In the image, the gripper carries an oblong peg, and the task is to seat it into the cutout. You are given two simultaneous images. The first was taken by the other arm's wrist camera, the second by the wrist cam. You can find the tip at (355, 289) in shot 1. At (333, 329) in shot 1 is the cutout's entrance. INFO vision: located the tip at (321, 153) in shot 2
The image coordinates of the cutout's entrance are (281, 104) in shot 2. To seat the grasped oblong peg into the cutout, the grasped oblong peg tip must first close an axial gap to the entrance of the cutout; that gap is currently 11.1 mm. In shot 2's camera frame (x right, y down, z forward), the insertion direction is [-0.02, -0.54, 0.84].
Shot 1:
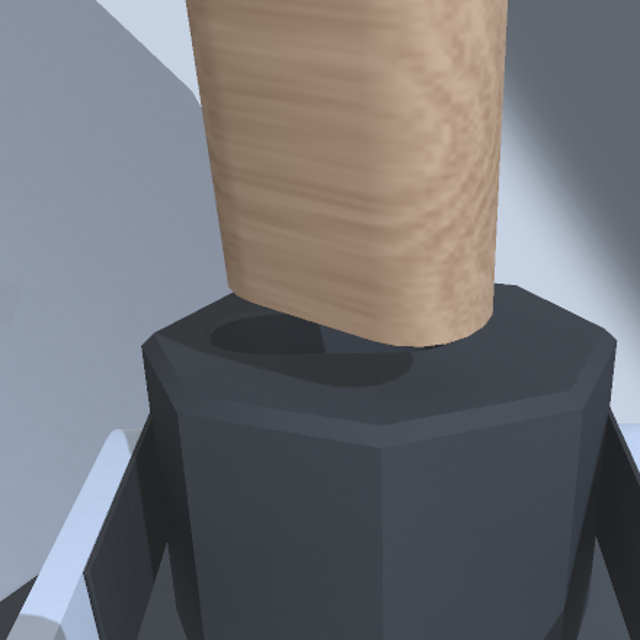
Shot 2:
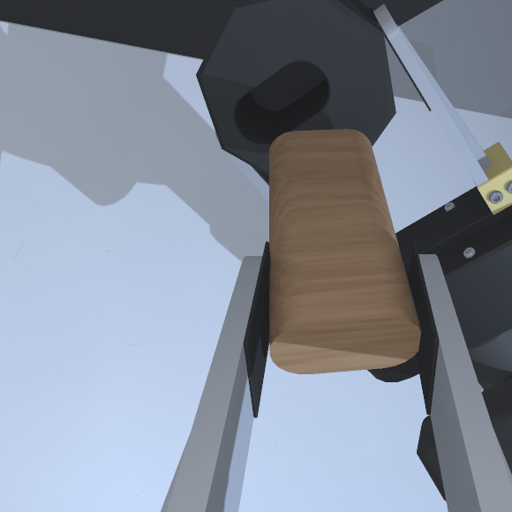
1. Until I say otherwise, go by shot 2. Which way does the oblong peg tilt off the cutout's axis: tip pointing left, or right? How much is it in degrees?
left, 7 deg
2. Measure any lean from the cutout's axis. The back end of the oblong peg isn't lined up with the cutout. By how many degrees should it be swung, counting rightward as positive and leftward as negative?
-7°
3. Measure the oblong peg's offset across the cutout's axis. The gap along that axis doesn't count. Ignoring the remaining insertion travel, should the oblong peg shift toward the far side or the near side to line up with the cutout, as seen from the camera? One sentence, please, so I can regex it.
It should shift toward the near side.
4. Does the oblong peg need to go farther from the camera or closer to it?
Closer to the camera, by 10 mm.
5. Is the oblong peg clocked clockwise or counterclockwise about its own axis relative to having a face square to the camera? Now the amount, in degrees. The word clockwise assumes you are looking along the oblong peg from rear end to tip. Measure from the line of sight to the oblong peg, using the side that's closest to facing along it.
clockwise, 5 deg
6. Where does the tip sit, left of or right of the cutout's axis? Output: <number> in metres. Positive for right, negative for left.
0.016
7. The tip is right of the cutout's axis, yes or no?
yes
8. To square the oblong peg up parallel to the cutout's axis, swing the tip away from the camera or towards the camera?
away
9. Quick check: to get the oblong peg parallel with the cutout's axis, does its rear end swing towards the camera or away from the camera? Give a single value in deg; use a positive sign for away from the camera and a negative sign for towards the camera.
-9
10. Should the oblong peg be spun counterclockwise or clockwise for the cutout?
Counterclockwise
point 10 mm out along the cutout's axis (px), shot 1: (331, 259)
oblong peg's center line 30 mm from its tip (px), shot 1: (340, 11)
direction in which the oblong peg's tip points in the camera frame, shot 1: [0.02, 0.80, 0.60]
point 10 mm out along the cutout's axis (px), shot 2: (278, 114)
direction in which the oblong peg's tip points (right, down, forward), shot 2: [-0.11, -0.68, 0.73]
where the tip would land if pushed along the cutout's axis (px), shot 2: (321, 142)
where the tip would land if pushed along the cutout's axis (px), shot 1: (357, 377)
